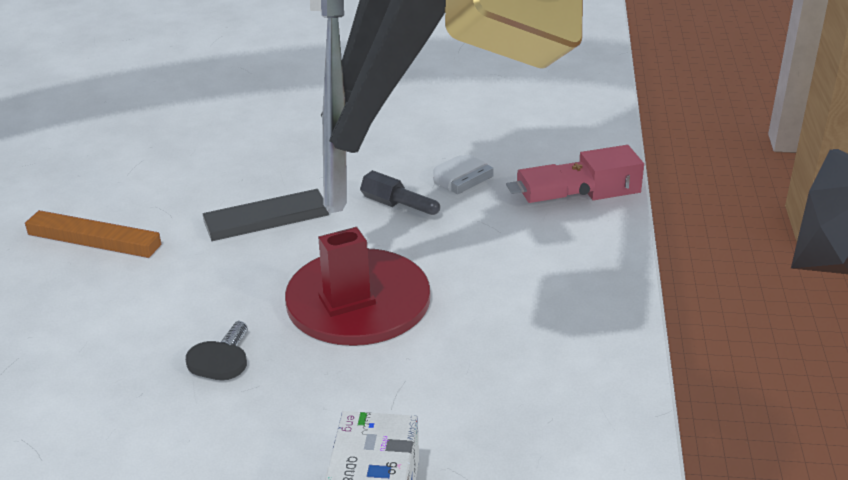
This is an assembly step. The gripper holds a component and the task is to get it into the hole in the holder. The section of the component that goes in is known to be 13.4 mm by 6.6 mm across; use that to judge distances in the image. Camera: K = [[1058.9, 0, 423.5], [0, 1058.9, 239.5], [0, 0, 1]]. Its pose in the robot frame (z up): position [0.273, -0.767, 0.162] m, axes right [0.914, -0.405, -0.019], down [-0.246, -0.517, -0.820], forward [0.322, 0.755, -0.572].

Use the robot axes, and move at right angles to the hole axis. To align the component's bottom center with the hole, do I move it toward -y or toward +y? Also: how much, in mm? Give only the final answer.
-y, 3.0 mm
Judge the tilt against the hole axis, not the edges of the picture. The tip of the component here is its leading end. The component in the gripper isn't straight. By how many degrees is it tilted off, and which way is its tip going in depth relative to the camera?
21°, tip toward the camera
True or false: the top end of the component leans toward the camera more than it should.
False
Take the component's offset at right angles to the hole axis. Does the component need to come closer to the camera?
Yes.
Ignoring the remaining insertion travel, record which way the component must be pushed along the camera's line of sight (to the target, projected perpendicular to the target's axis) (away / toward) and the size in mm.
Toward, 2.4 mm
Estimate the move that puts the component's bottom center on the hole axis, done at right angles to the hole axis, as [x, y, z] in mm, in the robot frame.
[1.6, -3.0, 0.0]
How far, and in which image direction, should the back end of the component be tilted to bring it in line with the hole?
4° to the left
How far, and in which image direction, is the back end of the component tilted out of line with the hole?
4° to the right
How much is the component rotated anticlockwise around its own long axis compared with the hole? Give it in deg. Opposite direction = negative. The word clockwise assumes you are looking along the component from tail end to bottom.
23
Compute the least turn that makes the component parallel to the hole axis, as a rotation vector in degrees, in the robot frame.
[19, -10, 0]
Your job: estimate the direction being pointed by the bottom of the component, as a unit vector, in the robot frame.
[-0.17, -0.33, -0.93]
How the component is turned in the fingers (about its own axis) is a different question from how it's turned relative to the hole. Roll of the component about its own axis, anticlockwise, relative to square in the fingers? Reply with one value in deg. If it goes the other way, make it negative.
30
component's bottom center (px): [335, 211]
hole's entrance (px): [342, 238]
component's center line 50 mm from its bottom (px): [334, 110]
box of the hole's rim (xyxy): [327, 231, 357, 245]
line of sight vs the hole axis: 55 deg
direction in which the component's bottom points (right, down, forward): [-0.01, 0.97, 0.23]
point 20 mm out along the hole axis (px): [339, 205]
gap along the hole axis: 14.9 mm
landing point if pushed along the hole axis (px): [337, 236]
